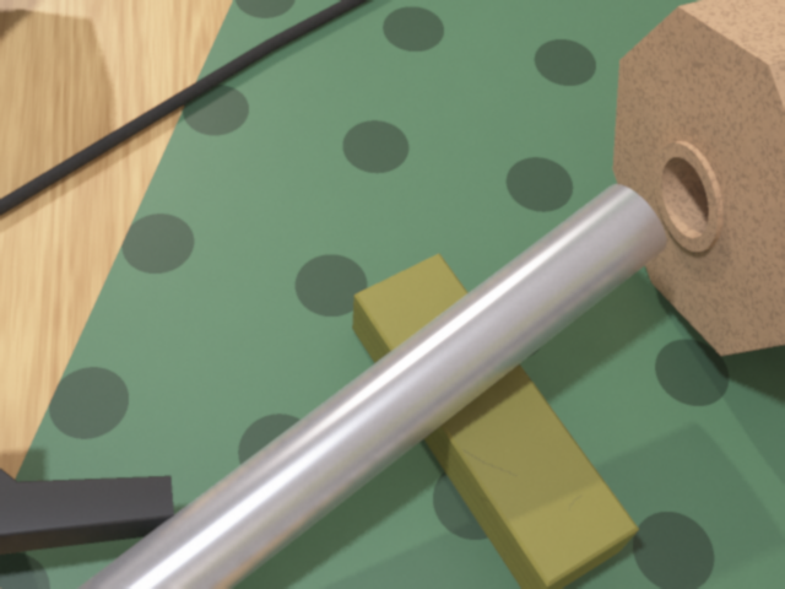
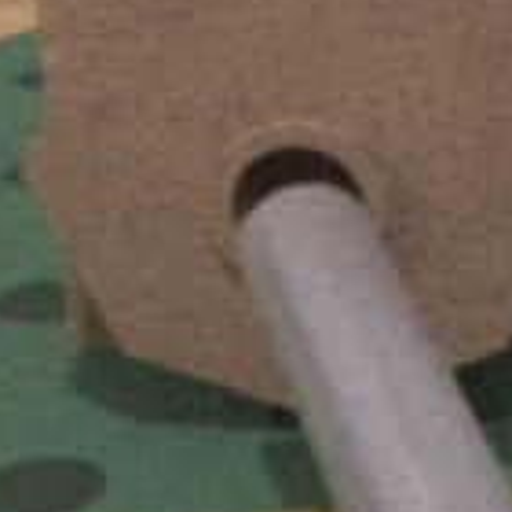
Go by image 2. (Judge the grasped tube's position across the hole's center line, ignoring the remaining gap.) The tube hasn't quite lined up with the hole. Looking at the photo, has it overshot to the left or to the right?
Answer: It has overshot to the right.
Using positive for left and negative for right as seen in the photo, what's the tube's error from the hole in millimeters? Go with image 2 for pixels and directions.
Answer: -1.6 mm
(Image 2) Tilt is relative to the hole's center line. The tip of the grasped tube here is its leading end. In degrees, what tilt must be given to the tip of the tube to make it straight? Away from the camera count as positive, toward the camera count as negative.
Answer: +6°
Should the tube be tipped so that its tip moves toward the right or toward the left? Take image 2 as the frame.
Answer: Its tip should move toward the right.
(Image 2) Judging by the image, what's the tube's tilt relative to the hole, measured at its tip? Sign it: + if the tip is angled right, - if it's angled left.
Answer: -19°
